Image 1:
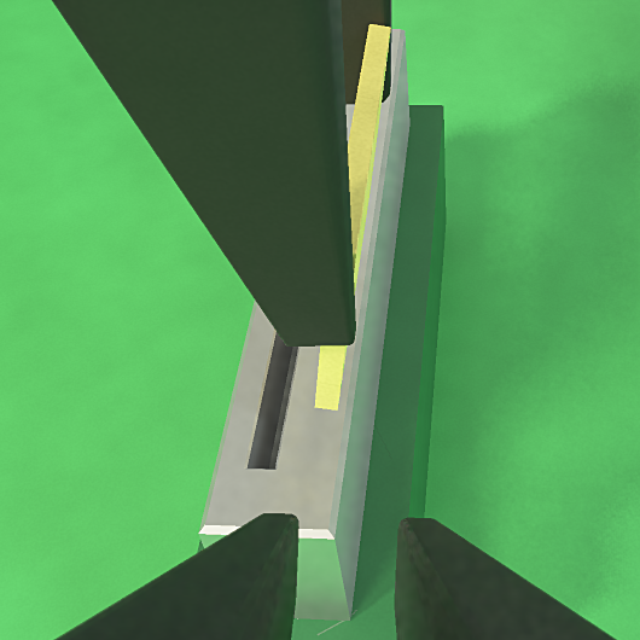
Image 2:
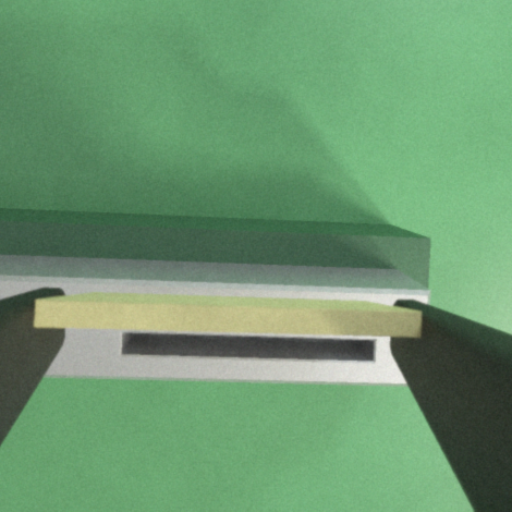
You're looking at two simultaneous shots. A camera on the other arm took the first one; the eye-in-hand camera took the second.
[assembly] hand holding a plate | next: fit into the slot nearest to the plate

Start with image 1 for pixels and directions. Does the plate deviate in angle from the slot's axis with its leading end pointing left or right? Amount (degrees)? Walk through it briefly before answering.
Leading end at (345, 287)
30 mm back along its center line: (356, 188)
If it were straight, that would be at (332, 184)
The difference has a component of 23.5 px right
At about 4.88 px/mm, that's 23.5 / 4.88 = 4.8 mm
Its tail end leans asin(4.8 / 30) = 9° that way, so its leading end points left
So: Left, 9°
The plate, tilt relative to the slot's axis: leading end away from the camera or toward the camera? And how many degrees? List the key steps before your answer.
Leading end at (345, 287)
30 mm back along its center line: (356, 188)
If it were straight, that would be at (332, 184)
The difference has a component of 5.4 px toward the camera
At about 3.17 px/mm, that's 5.4 / 3.17 = 1.7 mm
Its tail end leans asin(1.7 / 30) = 3° that way, so its leading end points away from the camera
So: Away, 3°
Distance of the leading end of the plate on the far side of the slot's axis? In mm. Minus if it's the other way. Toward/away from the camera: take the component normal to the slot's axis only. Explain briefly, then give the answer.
Image 1: leading end at (345, 287), slot at (286, 342)
Image 2: leading end at (231, 305), slot at (249, 347)
Let g be the gap along the axis, d the offset away from image 1's camera, and s the offset to the right in image 1
s ≈ 15.6 mm
In image 1 it looks 9.6 mm out along the axis: 0.67 g + 0.74 d - 0.04 s = 9.6
In image 2 it looks -4.1 mm across the axis (right is positive): -0.99 d - 0.16 s = -4.1
Solving: g = 13.5 mm, d = 1.6 mm
So: 1.6
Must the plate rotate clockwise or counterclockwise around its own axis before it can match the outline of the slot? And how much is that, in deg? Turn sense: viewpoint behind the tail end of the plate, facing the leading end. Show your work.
Across its leading end, its midline runs from (335, 285) to (355, 288)
Matched to the slot, that would run from (335, 285) to (355, 288)
So it's rolled about 0°
So: 0°
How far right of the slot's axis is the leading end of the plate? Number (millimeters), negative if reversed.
15.6
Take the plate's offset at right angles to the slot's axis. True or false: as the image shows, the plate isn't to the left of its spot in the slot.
True
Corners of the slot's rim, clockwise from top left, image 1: (295, 239), (318, 239), (274, 467), (246, 466)
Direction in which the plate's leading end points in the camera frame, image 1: [-0.14, 0.63, 0.76]
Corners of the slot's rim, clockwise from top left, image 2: (121, 333), (374, 340), (373, 361), (121, 354)
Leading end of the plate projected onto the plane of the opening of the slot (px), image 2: (232, 294)
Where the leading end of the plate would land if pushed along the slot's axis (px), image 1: (350, 326)
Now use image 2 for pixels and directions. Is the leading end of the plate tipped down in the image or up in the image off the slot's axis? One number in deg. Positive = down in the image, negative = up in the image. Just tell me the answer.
10
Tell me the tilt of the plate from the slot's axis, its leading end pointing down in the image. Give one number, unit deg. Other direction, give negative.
10
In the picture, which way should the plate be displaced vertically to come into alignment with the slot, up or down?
Down
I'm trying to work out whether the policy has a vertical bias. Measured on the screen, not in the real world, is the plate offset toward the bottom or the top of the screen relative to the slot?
Top
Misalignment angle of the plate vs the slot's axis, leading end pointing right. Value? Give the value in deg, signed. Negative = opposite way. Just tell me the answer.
-1
